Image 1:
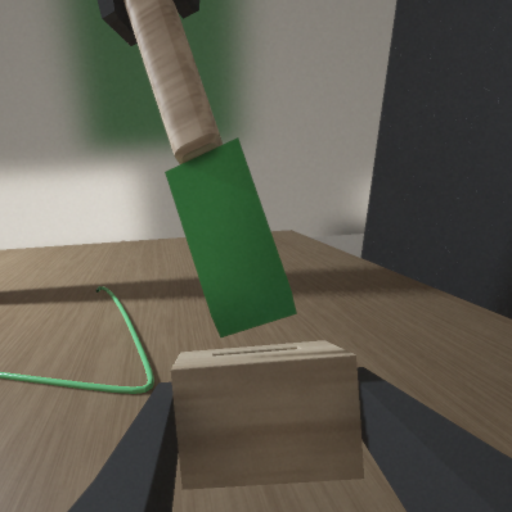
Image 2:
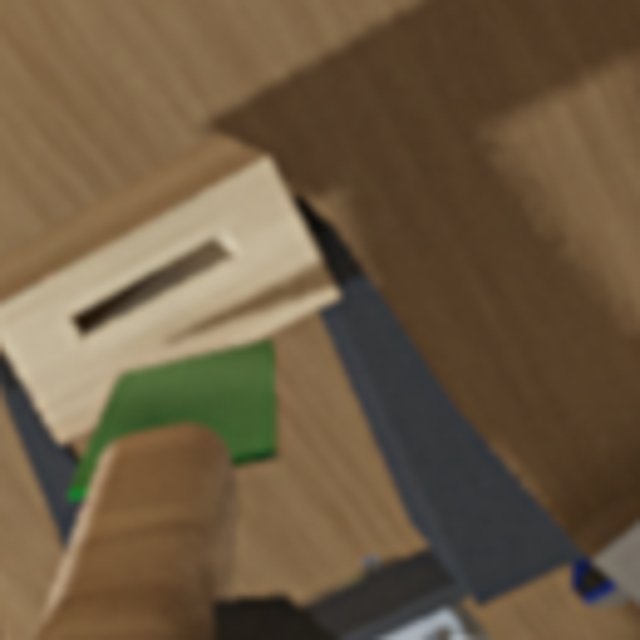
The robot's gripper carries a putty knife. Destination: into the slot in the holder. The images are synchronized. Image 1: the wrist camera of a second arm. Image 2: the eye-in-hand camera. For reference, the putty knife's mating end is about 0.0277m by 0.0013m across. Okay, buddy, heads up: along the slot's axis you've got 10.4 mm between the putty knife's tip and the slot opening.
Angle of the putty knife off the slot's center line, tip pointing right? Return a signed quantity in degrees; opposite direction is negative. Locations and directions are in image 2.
+15.1
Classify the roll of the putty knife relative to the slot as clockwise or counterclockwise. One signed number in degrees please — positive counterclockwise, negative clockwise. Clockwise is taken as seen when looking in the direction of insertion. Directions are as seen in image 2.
-11.8
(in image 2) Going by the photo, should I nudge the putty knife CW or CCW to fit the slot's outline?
Nudge it 11.8° CCW.
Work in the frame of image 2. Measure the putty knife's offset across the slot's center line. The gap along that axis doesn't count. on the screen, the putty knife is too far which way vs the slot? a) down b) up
a
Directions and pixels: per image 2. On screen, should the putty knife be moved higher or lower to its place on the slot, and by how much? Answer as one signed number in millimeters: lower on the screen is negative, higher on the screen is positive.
+10.2 mm
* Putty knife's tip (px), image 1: (257, 326)
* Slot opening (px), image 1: (255, 351)
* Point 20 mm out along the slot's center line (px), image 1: (251, 296)
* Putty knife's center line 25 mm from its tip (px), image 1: (234, 255)
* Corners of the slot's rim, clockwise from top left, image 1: (213, 353), (297, 346), (300, 348), (213, 355)
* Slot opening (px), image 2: (153, 286)
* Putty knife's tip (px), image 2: (195, 355)
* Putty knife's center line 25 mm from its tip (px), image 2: (186, 396)
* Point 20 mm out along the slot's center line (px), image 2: (174, 312)
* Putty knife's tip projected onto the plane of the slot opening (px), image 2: (183, 340)
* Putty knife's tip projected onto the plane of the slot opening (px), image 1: (260, 357)
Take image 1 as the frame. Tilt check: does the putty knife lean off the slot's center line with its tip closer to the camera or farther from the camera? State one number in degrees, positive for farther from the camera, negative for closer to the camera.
-6.6
